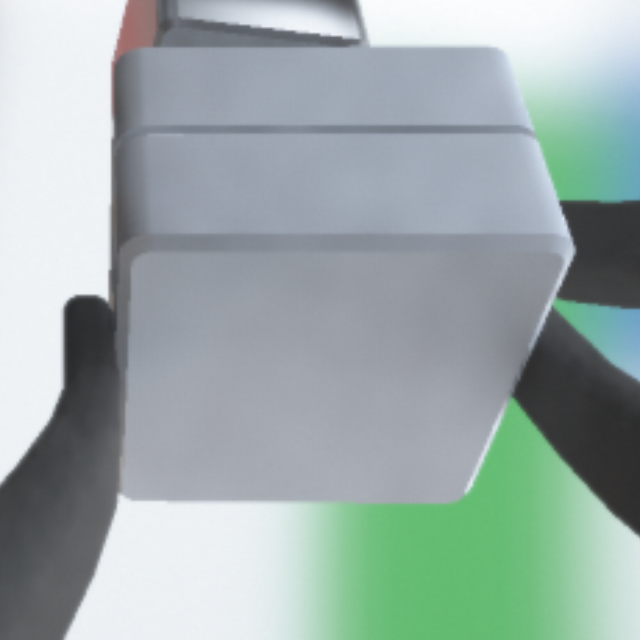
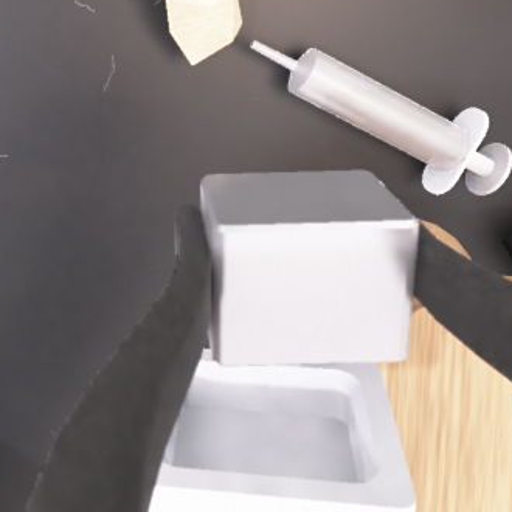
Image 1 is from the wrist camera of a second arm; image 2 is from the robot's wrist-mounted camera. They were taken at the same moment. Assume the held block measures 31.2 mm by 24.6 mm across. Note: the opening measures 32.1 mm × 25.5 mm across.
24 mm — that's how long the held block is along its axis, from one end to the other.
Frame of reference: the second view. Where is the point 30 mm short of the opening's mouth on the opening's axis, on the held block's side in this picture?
x=267, y=258
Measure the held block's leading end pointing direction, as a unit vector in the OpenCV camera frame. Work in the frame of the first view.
[-0.02, 0.72, -0.69]
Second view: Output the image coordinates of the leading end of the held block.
x=295, y=325
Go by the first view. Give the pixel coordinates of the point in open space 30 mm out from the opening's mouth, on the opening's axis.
x=259, y=18
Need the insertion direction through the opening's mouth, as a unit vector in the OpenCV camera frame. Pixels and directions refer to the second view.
[0.03, 0.96, 0.28]
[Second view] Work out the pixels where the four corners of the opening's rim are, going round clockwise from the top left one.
x=180, y=365, x=349, y=376, x=368, y=475, x=164, y=457
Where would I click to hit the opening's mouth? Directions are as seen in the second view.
x=263, y=414
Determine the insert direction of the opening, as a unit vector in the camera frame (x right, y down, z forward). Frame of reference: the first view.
[-0.02, 0.72, -0.69]
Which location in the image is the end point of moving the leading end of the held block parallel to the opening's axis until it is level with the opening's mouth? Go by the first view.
x=247, y=232
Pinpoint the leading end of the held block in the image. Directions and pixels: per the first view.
x=235, y=130
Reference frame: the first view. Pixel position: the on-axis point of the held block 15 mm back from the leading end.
x=225, y=45
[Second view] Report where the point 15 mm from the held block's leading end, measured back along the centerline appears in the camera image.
x=298, y=246
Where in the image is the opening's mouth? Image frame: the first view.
x=287, y=201
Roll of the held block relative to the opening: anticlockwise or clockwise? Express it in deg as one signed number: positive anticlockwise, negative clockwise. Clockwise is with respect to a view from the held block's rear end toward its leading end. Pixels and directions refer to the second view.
9
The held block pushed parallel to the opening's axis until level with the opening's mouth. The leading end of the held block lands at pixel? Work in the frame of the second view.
x=293, y=402
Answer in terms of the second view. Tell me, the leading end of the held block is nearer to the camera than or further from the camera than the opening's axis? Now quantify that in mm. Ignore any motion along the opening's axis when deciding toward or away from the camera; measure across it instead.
4 mm further
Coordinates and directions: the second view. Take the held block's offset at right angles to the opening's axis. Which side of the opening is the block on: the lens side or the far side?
the far side
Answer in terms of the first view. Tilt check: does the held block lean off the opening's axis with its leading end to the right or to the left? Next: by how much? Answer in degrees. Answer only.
0°
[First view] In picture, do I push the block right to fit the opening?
Yes
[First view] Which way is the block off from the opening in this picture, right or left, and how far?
Left, 5 mm
